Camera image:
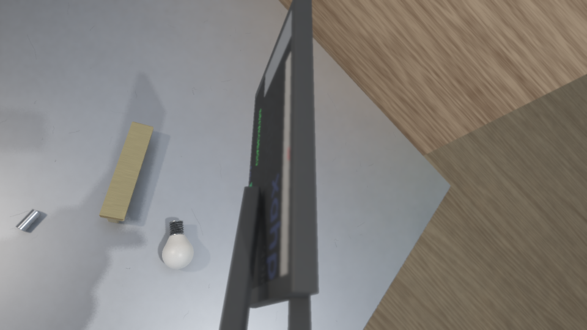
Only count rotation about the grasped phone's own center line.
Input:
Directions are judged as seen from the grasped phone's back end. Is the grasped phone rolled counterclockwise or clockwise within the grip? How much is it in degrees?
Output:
Clockwise, 20 degrees
